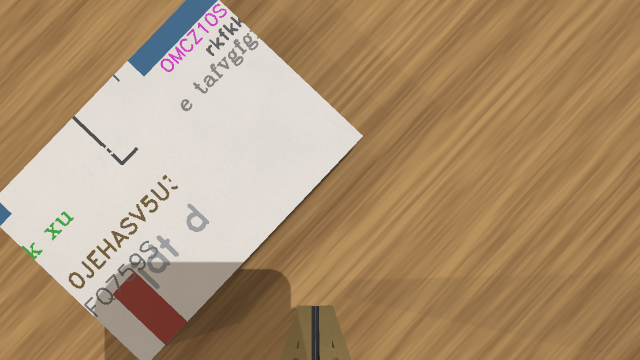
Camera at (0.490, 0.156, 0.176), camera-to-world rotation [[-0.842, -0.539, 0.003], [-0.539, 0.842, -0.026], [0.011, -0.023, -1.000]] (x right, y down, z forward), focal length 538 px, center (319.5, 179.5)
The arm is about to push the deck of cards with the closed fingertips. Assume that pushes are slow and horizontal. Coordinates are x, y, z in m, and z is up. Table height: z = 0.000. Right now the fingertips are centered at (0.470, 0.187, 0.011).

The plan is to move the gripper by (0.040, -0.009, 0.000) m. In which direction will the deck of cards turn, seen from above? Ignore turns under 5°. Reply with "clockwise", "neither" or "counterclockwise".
neither
